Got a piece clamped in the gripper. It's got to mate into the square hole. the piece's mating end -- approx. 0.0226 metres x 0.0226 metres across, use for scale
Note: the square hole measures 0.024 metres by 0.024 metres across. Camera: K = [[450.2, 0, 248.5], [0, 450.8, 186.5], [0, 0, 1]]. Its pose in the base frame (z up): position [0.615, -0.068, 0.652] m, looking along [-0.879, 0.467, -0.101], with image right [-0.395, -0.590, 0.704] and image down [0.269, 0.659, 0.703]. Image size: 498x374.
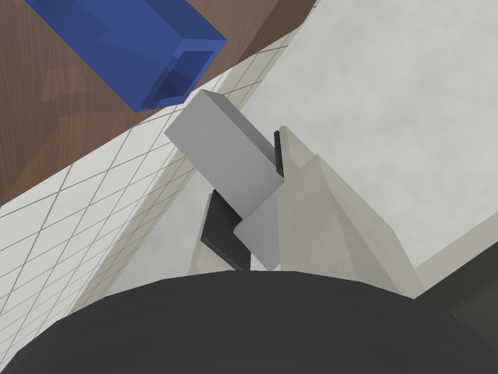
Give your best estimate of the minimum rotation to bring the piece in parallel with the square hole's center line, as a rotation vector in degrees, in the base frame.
[1, -3, 0]
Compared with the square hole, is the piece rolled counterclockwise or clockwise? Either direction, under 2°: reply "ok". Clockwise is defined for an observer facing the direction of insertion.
Clockwise
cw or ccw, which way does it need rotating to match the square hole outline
ccw
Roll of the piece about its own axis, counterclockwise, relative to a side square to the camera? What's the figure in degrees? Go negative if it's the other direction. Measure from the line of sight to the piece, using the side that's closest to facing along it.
16
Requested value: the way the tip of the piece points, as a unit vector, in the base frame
[-0.05, -0.01, -1.00]
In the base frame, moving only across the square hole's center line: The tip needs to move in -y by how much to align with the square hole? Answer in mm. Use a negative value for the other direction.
8.1
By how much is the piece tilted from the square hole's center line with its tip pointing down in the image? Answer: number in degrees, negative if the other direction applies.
-2
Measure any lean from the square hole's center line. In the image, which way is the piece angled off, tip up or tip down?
Tip up
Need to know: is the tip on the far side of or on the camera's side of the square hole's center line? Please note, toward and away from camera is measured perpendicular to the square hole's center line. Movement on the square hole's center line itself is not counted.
Far side
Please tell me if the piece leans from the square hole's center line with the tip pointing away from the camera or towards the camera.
Away
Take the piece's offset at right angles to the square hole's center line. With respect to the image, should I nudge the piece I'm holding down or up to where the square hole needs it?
up
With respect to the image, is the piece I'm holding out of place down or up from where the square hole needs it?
down
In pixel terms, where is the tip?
(194, 112)
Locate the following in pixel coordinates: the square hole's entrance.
(183, 75)
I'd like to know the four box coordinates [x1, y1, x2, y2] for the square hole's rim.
[151, 50, 214, 101]
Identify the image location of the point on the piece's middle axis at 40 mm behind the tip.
(262, 185)
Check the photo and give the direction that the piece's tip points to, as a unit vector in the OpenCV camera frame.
[-0.68, -0.72, 0.14]
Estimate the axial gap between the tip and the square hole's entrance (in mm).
12.8 mm
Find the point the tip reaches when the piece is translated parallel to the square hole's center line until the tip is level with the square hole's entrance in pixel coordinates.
(172, 90)
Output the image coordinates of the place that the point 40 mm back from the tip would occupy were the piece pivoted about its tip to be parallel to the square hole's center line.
(265, 183)
